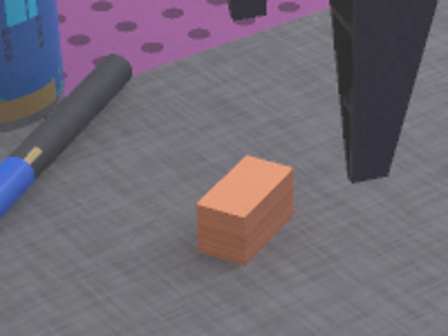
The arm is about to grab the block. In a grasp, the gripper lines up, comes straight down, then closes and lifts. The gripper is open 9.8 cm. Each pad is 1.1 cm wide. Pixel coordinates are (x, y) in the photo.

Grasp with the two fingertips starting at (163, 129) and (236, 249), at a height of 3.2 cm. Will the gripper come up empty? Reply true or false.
true
